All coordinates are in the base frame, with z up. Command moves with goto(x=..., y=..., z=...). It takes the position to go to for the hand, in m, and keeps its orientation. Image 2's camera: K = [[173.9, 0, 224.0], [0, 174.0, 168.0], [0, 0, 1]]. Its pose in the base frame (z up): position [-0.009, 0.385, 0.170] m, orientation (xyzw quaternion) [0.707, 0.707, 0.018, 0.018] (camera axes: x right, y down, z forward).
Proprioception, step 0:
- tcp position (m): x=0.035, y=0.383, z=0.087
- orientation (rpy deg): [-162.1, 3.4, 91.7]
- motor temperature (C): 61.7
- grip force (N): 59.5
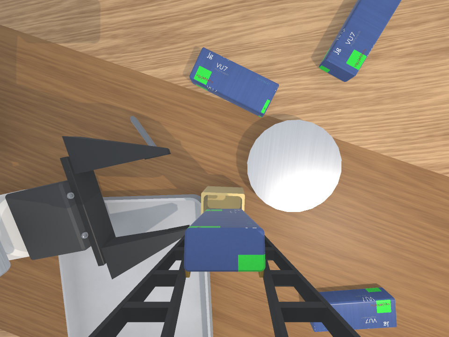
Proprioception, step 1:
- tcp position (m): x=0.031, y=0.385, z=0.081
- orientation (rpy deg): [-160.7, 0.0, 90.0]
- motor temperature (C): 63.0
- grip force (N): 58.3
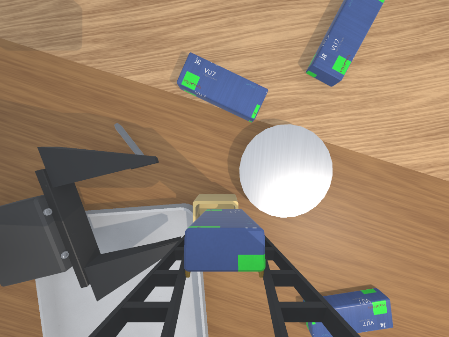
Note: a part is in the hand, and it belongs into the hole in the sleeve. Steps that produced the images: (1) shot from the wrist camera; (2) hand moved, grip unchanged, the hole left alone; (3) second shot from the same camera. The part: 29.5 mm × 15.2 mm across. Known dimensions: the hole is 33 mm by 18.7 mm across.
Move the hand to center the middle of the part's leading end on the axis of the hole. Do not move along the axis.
goto(x=0.030, y=0.378, z=0.081)

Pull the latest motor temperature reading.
63.0 C

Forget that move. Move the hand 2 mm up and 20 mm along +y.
goto(x=0.031, y=0.405, z=0.083)

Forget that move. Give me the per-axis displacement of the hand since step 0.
x=-0.004, y=0.002, z=-0.006

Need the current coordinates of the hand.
x=0.031, y=0.385, z=0.081
